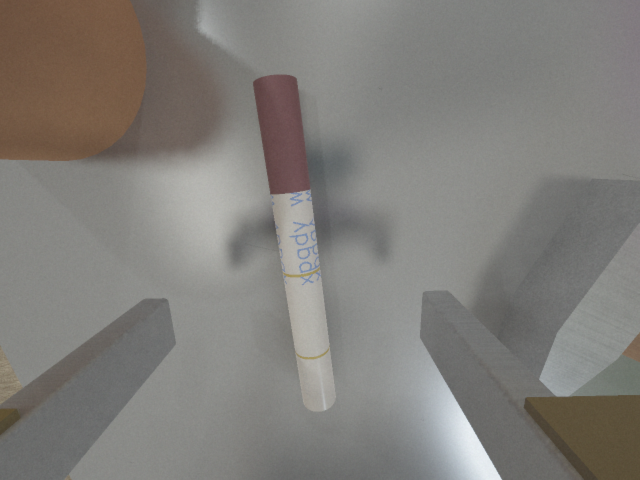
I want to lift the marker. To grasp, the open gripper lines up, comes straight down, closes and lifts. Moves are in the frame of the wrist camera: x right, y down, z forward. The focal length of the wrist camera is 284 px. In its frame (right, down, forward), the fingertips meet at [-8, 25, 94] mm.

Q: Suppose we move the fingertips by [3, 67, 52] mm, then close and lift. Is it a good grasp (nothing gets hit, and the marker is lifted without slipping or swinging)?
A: No

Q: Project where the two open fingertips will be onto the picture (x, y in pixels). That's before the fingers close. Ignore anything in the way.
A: [231, 421] and [389, 417]

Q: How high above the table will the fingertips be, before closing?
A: 5 mm

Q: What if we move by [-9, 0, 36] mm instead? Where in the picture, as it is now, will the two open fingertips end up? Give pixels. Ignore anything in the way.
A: [195, 298] and [373, 293]

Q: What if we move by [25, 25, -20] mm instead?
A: [229, 437] and [541, 431]

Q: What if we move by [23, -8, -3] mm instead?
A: [240, 296] and [494, 289]

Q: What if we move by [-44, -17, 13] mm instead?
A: [75, 265] and [289, 259]

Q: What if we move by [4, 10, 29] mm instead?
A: [219, 324] and [405, 319]

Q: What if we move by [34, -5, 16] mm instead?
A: [283, 294] and [493, 288]
